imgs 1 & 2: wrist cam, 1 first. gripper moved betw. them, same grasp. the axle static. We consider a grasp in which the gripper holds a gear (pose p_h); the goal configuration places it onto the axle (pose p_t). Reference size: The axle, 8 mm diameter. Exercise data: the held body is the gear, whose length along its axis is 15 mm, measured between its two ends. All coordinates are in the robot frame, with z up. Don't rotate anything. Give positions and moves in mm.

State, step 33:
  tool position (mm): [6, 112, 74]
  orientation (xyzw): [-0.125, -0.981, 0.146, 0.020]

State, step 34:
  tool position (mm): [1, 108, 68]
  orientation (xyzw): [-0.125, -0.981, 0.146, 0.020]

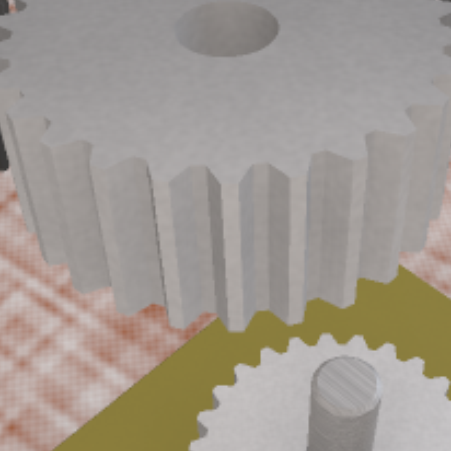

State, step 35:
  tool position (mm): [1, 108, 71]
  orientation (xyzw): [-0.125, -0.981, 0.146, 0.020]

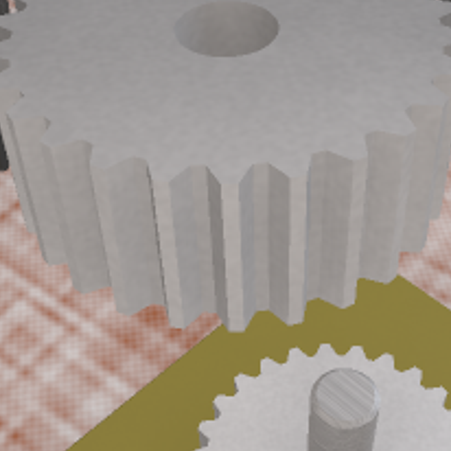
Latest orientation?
[-0.125, -0.981, 0.146, 0.020]
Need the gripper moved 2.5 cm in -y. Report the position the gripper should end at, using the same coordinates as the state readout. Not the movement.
[1, 83, 71]
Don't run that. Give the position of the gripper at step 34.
[1, 108, 68]
